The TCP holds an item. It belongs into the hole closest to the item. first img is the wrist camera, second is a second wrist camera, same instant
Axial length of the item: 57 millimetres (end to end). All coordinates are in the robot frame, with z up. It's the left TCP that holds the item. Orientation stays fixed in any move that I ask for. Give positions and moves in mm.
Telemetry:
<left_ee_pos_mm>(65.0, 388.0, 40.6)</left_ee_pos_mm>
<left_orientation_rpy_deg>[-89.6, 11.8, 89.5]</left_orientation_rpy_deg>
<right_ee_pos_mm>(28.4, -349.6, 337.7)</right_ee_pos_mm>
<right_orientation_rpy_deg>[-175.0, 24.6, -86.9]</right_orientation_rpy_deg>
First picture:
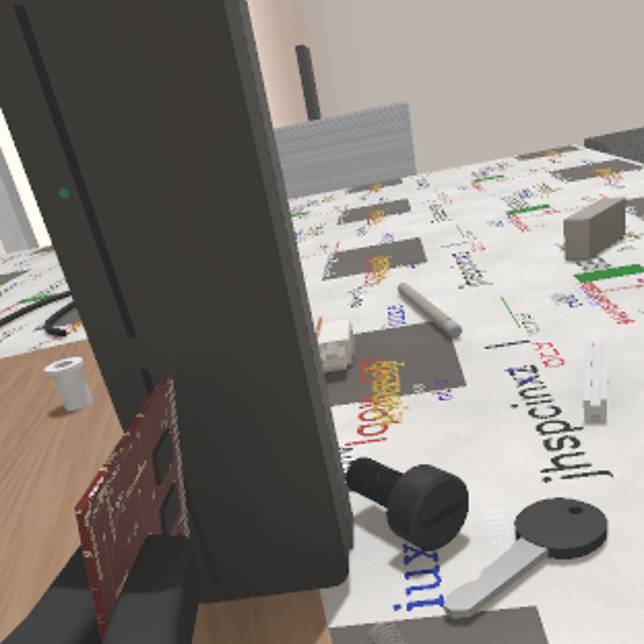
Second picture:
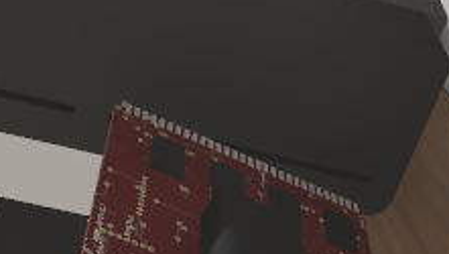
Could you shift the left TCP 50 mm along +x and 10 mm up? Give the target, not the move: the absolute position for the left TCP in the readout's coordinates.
(115.0, 388.0, 50.6)
